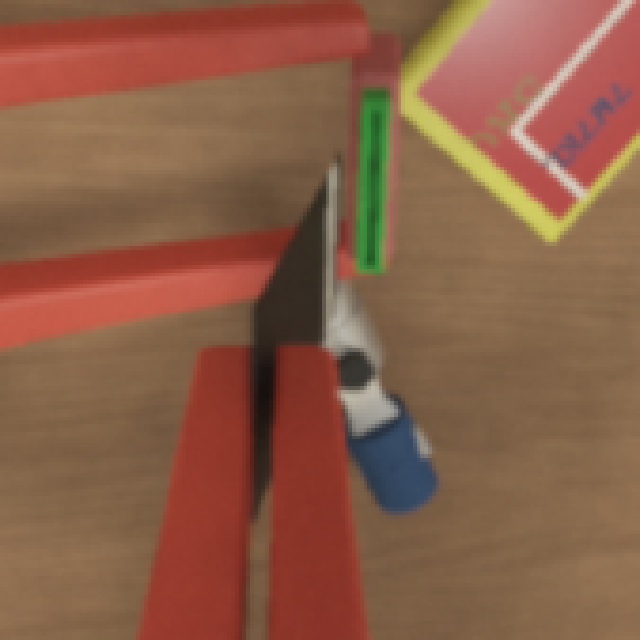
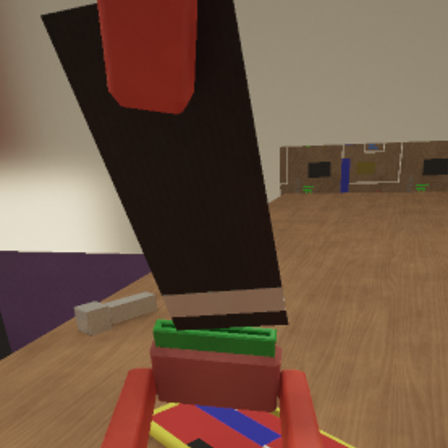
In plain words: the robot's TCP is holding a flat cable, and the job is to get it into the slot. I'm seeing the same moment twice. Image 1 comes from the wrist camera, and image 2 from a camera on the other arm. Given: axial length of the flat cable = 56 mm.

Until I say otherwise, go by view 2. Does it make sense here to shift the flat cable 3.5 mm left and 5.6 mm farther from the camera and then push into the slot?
Not yet. Swing the flat cable's back end 11.6 degrees right and 5.1 degrees farther from the camera, pivoting on its leading end. Then make that move, and slide it straight in.

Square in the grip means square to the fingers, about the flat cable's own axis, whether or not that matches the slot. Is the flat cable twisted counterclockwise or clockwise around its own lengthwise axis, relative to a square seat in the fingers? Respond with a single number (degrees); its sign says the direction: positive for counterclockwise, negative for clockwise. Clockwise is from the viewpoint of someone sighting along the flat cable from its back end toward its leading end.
-1.3
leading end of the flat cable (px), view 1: (336, 236)
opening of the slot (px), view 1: (372, 192)
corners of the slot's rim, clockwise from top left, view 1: (371, 112), (380, 112), (373, 266), (366, 266)
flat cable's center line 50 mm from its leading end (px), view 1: (266, 391)
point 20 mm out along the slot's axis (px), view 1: (372, 264)
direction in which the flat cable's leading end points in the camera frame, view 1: [0.17, -0.41, 0.89]
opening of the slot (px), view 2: (214, 328)
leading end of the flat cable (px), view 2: (231, 327)
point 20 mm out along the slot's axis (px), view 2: (211, 249)
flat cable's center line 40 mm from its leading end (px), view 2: (172, 134)
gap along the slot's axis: 5.2 mm
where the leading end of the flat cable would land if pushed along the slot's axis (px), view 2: (231, 345)
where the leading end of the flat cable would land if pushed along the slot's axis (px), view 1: (337, 218)

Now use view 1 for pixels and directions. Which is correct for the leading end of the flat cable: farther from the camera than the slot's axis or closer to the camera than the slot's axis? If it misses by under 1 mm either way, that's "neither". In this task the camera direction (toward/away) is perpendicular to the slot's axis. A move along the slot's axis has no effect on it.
farther

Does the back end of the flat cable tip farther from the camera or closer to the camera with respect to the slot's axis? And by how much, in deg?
closer, 10.7 degrees

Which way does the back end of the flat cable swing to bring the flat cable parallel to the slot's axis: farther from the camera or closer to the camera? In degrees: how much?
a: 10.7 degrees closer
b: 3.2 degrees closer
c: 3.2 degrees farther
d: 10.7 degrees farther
d
